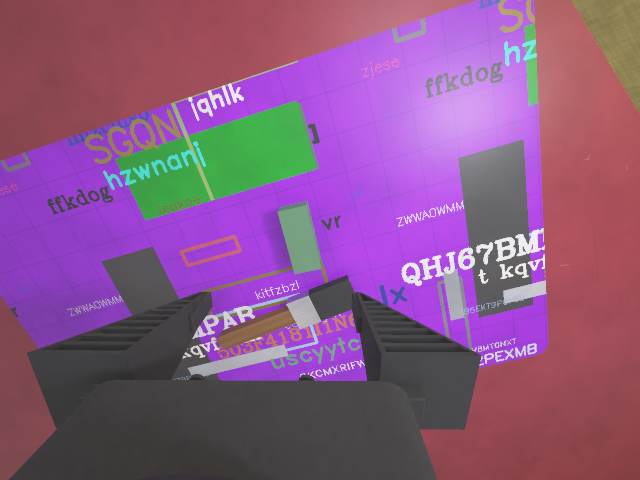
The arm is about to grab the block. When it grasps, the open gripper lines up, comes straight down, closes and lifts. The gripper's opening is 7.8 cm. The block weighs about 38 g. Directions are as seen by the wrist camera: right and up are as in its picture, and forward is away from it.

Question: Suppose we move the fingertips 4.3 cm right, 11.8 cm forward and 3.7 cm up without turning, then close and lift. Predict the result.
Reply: A finger hits the block on the way in.

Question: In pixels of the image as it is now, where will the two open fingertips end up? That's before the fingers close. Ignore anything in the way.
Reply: (302, 235) and (381, 236)

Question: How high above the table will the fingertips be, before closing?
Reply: 1.0 cm

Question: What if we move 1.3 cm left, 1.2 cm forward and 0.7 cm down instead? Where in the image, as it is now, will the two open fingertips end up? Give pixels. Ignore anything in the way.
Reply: (198, 306) and (327, 306)
